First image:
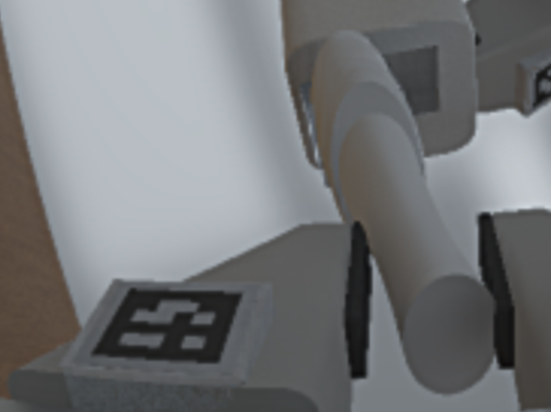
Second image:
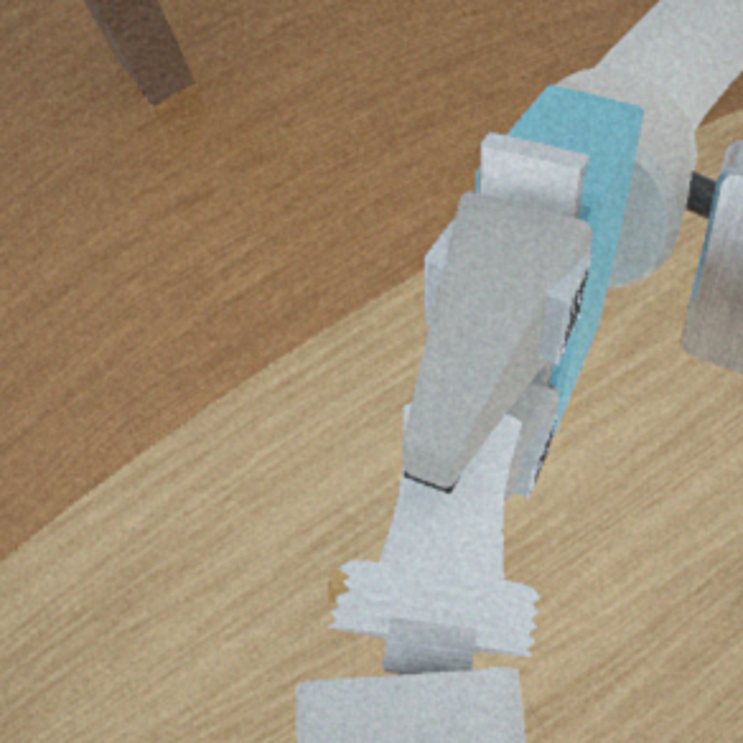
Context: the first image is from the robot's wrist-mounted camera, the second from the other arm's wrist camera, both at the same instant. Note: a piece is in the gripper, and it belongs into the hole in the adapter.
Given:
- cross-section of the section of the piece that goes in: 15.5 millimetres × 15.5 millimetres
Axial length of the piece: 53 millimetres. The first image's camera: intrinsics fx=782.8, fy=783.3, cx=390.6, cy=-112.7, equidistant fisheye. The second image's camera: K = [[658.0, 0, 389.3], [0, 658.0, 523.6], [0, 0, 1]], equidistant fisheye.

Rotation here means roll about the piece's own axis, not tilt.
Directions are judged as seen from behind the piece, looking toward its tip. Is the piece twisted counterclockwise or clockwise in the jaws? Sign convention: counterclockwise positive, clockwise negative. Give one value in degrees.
3
